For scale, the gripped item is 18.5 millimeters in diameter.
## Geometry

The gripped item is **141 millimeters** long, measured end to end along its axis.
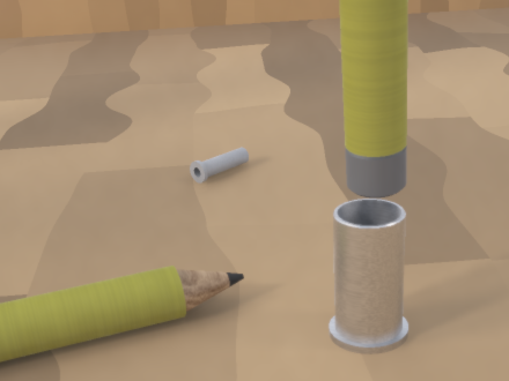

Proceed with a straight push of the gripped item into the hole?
Not yet. Tilt the gripped item's top 6° away from the camera, pivoting on its lower end. Move the gripped item 2.2 mm left and 6.1 mm towards the camera. Then push it straight in.
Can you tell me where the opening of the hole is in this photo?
(369, 211)
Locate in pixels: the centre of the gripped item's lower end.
(376, 185)
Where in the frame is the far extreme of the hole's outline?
(369, 199)
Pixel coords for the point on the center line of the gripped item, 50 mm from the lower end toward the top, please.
(373, 23)
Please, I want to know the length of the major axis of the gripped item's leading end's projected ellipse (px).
53 px
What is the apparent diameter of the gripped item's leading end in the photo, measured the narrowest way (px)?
25 px
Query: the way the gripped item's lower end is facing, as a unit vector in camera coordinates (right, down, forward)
[0.07, 0.82, 0.56]
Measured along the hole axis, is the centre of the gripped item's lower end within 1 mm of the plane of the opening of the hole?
no
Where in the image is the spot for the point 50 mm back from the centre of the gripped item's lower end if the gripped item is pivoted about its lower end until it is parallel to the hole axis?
(378, 18)
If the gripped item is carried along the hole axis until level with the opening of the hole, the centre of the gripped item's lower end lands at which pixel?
(376, 204)
